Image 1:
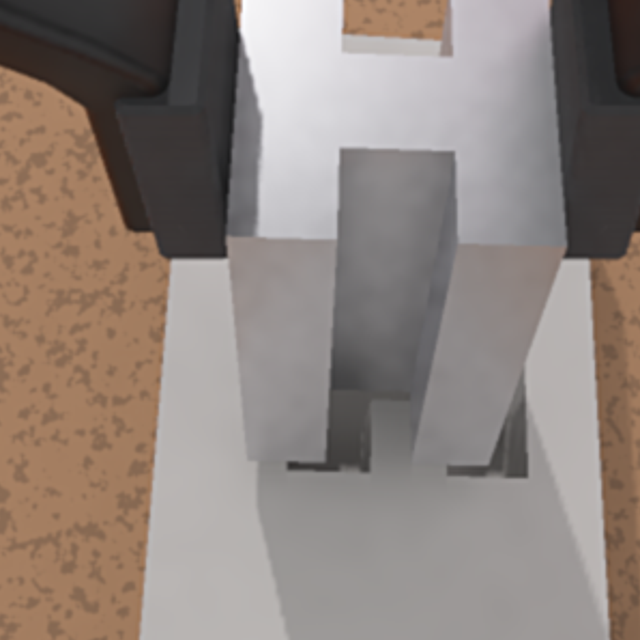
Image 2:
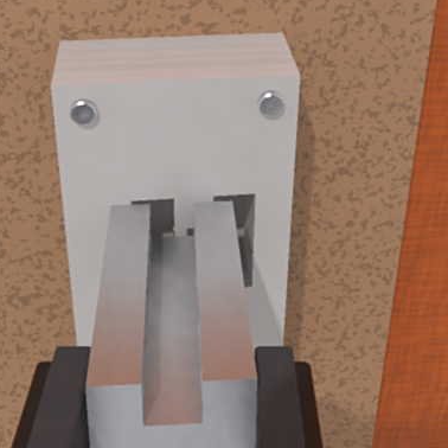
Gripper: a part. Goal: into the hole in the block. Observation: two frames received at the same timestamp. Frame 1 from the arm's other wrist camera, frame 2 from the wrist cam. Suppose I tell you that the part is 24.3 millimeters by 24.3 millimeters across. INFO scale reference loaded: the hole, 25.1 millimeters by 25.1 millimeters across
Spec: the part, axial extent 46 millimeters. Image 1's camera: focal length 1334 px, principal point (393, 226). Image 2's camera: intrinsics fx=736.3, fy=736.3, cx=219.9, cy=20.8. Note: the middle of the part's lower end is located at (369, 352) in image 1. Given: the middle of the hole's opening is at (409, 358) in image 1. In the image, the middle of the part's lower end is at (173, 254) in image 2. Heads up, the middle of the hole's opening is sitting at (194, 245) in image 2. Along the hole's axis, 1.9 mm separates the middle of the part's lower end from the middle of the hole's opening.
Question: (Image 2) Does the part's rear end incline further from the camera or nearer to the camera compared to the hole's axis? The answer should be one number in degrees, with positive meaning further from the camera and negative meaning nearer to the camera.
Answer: -6
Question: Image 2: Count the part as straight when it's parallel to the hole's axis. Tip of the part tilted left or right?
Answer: Right
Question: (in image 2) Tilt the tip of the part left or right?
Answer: Left
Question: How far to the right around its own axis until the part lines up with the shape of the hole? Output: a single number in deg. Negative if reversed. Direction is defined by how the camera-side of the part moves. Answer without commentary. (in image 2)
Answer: 0
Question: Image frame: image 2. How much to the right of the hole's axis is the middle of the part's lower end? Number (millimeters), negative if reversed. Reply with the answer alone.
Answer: -4.5
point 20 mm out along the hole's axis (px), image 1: (434, 290)
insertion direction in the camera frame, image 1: [-0.10, 0.40, 0.91]
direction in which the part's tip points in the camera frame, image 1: [-0.06, 0.50, 0.86]
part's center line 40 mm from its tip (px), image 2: (173, 415)
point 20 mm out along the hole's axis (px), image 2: (202, 321)
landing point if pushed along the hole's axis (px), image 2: (172, 247)
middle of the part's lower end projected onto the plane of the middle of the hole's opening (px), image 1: (367, 358)
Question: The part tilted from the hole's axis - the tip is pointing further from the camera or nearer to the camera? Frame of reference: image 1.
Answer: nearer
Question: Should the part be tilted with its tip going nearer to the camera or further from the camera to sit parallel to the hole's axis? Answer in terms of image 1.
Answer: further
